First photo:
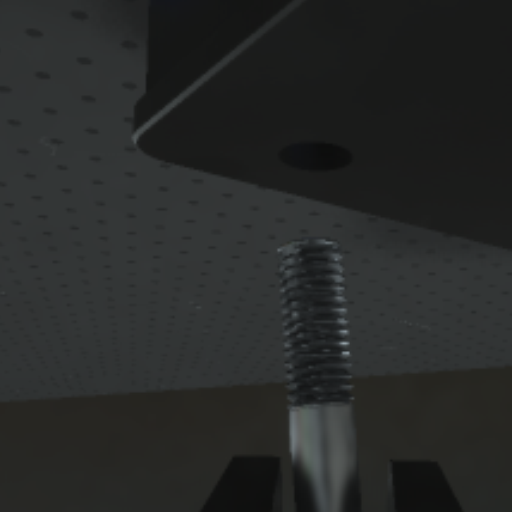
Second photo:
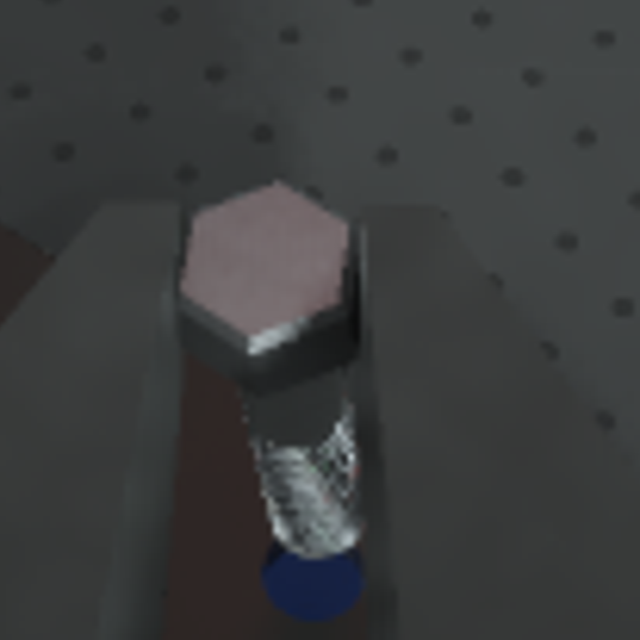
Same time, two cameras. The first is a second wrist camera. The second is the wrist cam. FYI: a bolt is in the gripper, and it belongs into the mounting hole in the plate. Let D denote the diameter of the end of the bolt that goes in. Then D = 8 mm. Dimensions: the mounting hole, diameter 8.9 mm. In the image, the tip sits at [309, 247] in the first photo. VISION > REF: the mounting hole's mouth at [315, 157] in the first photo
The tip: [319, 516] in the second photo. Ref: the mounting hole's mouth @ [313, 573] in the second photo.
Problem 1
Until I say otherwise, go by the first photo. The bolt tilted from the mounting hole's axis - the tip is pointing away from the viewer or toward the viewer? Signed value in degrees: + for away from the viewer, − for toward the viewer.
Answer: 0
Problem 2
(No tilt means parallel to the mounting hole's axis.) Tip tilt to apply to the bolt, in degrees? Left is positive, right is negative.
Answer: -6°
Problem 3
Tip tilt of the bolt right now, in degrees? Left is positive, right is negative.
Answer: +6°
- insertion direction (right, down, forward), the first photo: [0.03, -1.00, 0.02]
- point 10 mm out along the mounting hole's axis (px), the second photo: [314, 520]
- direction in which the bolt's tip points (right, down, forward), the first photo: [-0.07, -1.00, 0.02]
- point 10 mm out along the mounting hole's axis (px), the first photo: [313, 241]
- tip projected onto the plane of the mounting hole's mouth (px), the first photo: [312, 157]
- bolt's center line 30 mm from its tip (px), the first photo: [327, 501]
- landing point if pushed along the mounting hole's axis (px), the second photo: [318, 572]
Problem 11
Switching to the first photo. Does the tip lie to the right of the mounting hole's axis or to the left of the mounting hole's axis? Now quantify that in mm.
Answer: left, 0.4 mm
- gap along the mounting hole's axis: 10.7 mm
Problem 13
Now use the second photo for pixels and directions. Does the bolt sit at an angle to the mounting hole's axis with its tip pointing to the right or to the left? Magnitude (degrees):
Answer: right, 6°
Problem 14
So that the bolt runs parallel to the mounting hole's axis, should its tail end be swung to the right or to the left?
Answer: right
